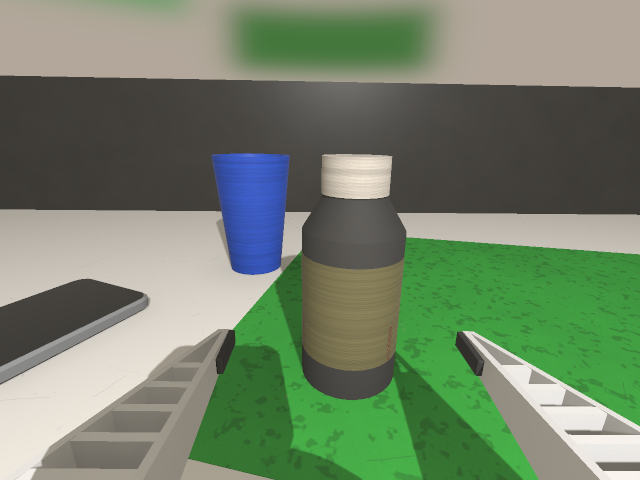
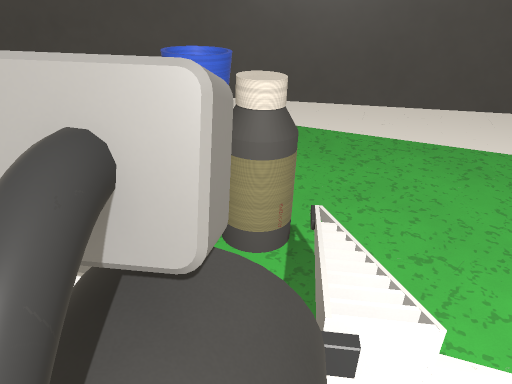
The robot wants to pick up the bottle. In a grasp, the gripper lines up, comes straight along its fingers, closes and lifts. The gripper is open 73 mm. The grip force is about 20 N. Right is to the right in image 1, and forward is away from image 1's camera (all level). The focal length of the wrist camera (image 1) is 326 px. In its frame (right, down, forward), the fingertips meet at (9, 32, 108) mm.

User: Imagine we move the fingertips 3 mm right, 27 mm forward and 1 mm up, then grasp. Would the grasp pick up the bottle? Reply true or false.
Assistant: false

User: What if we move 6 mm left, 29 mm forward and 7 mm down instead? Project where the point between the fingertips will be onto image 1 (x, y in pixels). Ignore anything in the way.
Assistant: (325, 310)

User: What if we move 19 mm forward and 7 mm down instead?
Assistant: (341, 324)

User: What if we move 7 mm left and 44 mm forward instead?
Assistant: (323, 281)
